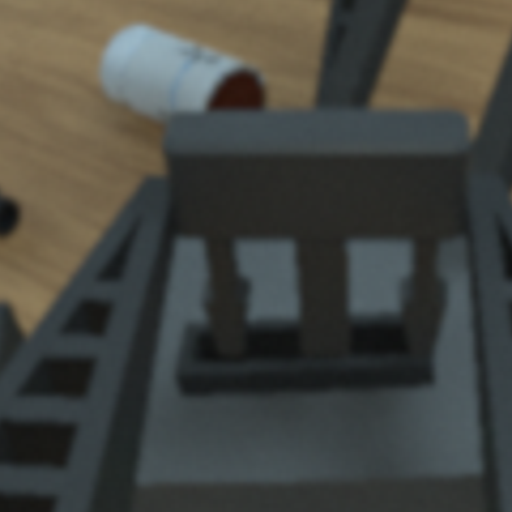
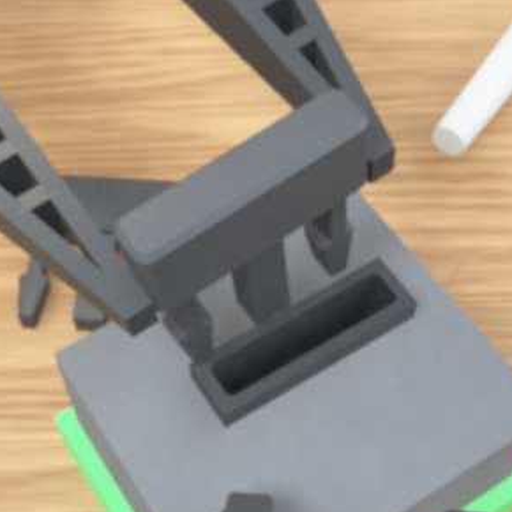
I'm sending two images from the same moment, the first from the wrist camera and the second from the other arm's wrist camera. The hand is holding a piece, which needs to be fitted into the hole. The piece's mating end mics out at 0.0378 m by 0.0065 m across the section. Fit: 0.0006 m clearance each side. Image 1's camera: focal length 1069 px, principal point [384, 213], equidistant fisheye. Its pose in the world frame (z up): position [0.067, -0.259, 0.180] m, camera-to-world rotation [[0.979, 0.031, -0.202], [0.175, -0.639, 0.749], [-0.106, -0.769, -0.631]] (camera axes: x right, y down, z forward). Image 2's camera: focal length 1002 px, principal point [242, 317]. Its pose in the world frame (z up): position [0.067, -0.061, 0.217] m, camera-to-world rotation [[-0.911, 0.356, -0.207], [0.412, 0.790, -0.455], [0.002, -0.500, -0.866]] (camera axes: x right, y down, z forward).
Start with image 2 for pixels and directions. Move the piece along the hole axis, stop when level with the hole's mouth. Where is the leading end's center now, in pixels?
[263, 320]
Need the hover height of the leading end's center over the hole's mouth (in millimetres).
6.3 mm
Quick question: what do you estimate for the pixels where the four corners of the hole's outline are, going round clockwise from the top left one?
[207, 366], [376, 271], [399, 299], [229, 398]
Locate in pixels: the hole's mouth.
[305, 332]
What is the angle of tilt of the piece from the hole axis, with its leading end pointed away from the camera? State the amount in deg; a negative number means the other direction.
3
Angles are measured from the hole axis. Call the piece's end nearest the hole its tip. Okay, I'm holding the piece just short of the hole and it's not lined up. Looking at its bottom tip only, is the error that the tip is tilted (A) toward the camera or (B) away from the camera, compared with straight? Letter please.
B
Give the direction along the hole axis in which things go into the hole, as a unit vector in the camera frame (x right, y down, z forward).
[0.00, 0.50, 0.87]
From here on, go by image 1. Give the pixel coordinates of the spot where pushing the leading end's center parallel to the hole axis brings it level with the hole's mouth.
[332, 369]
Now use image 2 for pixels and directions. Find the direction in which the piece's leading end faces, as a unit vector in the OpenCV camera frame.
[0.09, 0.45, 0.89]
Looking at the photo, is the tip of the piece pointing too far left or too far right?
It's pointing too far right.
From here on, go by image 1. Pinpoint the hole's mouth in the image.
[303, 342]
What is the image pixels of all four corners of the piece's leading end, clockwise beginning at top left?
[224, 327], [432, 328], [433, 358], [219, 357]
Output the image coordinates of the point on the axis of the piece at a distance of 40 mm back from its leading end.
[316, 140]
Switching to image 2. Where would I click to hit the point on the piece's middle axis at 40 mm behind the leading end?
[244, 179]
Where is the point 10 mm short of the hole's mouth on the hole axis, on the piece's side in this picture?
[308, 305]
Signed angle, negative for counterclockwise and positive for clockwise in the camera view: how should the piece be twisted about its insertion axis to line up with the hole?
2°
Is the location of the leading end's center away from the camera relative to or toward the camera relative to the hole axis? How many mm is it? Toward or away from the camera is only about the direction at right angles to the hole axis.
away, 1.8 mm
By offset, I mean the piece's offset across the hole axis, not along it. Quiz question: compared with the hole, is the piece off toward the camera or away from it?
Away from it
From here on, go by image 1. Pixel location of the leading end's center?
[327, 342]
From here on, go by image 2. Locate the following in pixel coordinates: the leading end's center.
[263, 303]
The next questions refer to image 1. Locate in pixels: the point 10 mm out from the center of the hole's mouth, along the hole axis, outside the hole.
[294, 300]
